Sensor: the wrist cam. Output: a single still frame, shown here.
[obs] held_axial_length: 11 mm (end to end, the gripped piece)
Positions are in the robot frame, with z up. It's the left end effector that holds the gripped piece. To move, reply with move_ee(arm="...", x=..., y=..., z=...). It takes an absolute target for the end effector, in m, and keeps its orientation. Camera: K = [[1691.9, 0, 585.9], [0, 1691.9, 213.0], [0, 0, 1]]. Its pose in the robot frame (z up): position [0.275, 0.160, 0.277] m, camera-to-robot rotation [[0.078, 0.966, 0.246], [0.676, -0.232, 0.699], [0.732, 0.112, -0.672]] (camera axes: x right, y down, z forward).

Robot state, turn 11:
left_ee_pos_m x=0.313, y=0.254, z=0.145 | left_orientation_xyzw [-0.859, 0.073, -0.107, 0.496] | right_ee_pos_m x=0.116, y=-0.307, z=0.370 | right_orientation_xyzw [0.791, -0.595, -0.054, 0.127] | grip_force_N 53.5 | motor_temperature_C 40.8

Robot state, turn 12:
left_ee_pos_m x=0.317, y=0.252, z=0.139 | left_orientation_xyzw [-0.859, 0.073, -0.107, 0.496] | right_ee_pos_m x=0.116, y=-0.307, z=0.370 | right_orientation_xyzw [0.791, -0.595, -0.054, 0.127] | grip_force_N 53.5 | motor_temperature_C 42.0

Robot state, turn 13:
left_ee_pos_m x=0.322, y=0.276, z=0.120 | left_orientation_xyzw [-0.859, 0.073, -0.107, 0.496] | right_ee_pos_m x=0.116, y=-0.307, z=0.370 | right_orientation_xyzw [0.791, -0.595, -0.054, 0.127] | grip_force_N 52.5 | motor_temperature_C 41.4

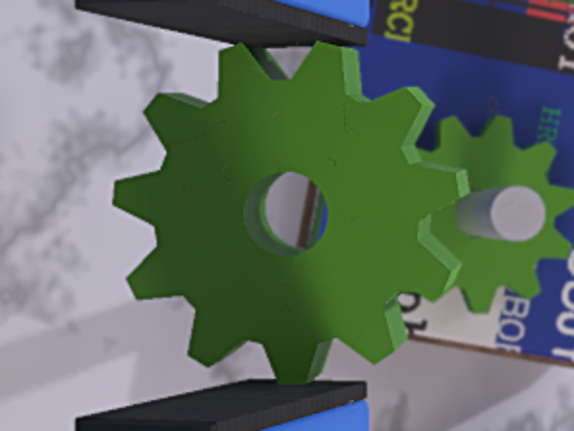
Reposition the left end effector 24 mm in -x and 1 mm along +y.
move_ee(arm="left", x=0.298, y=0.277, z=0.120)
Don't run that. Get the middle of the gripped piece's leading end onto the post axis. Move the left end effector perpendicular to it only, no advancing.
move_ee(arm="left", x=0.327, y=0.305, z=0.142)
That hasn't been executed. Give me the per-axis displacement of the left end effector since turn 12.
x=0.005, y=0.024, z=-0.019
